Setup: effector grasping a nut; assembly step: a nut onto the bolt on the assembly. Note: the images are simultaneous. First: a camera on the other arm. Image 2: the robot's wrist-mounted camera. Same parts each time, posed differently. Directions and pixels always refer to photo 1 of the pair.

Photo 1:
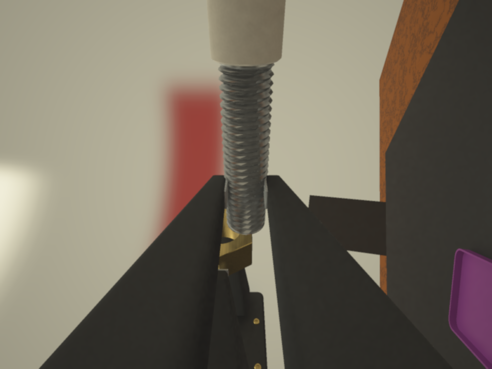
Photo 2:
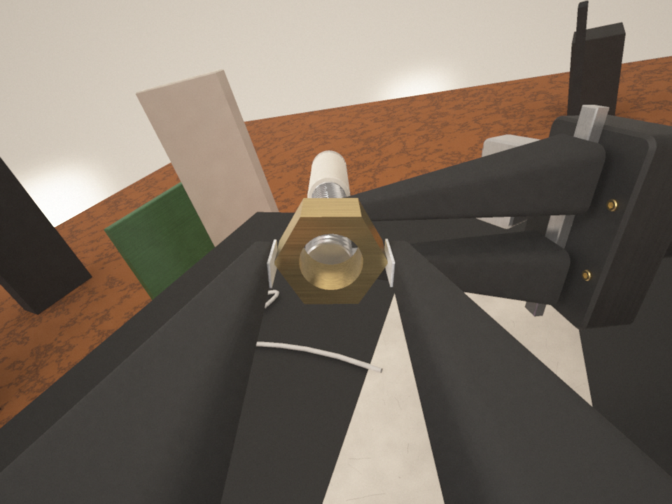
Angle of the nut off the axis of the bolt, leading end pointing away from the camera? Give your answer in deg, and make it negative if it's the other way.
0
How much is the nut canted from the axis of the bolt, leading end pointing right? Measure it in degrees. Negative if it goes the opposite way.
0
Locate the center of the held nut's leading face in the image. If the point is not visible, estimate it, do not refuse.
(221, 228)

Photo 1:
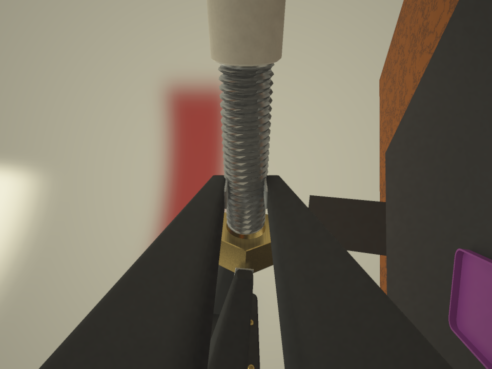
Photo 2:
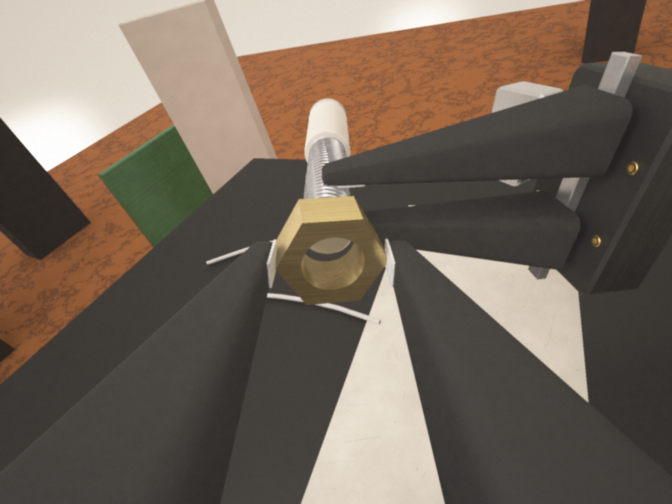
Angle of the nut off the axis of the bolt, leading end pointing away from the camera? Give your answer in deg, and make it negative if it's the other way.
7
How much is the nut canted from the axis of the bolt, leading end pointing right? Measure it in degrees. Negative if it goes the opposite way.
3
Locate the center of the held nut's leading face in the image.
(246, 226)

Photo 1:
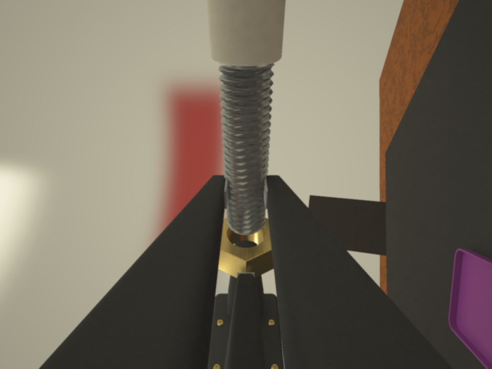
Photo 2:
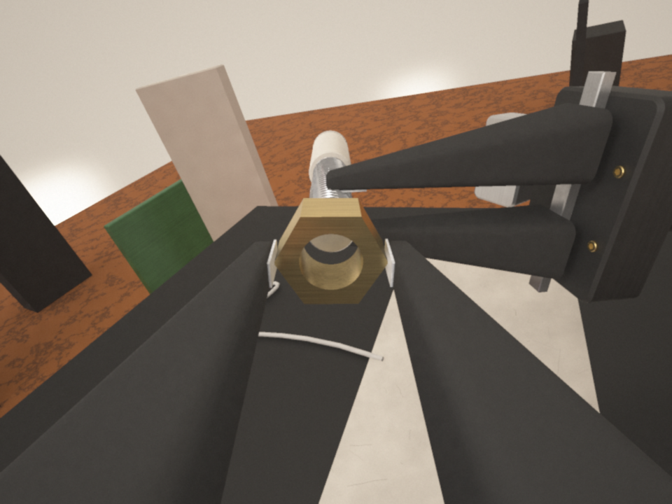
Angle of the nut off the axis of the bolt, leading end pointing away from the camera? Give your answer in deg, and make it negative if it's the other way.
0
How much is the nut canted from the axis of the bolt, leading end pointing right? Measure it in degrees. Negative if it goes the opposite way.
0
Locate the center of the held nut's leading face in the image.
(246, 232)

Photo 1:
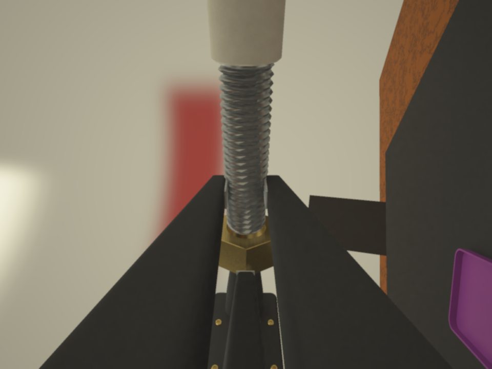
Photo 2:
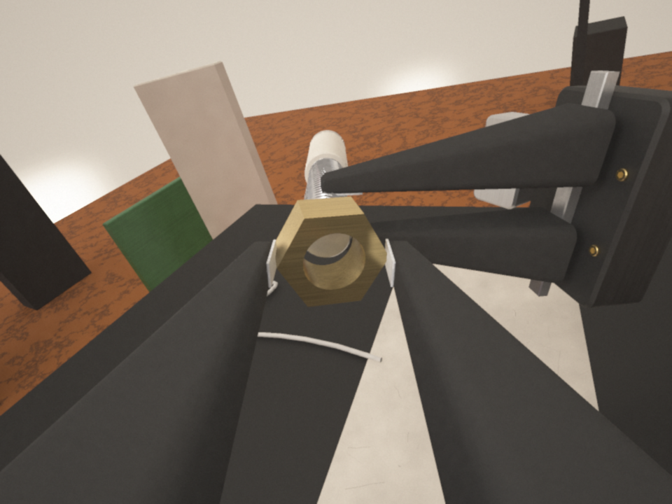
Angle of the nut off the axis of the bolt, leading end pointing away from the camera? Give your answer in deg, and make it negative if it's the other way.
11
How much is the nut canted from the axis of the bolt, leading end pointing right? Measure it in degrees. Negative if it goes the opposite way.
1
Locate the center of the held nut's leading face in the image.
(246, 226)

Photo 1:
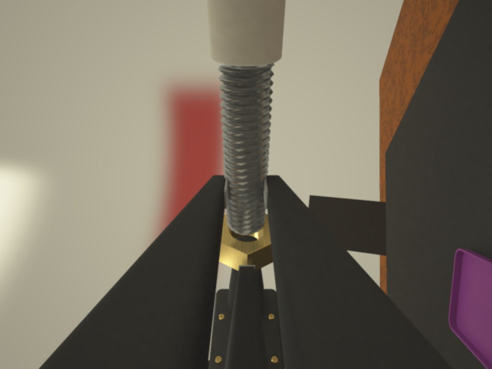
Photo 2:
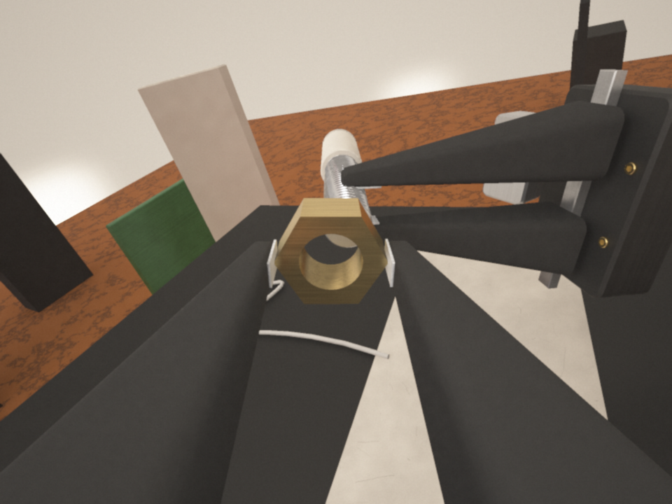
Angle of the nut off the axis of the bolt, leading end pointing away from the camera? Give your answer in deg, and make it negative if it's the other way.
0
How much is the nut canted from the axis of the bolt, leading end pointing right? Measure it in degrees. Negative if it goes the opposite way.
0
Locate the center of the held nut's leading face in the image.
(247, 227)
